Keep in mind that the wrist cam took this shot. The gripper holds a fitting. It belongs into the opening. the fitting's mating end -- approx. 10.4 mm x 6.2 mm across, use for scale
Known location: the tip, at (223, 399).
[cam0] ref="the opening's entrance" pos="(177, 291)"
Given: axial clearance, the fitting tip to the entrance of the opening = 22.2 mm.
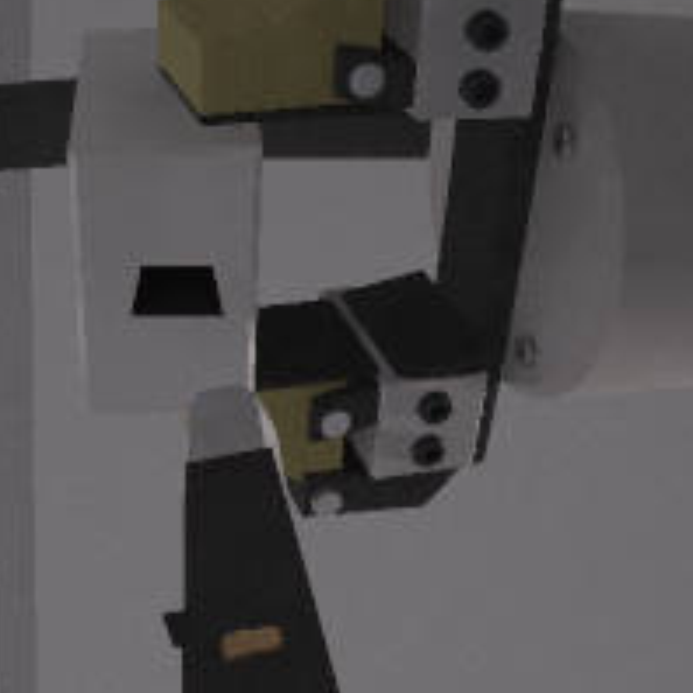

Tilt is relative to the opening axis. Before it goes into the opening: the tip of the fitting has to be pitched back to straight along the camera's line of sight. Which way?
Away from the lens
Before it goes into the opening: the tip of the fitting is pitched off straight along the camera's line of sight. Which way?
Toward the lens
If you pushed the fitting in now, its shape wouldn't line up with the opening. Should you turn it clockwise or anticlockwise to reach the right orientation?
Turn it clockwise.
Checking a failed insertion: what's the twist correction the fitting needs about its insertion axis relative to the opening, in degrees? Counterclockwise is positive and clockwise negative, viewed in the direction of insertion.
-12°
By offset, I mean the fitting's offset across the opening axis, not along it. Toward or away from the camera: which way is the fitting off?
Away from the camera
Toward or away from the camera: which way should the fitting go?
Toward the camera
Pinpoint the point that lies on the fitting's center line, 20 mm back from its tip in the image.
(241, 528)
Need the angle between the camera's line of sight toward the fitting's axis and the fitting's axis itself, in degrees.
43
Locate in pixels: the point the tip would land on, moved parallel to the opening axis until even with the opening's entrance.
(216, 300)
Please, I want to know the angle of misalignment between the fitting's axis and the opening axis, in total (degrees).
8
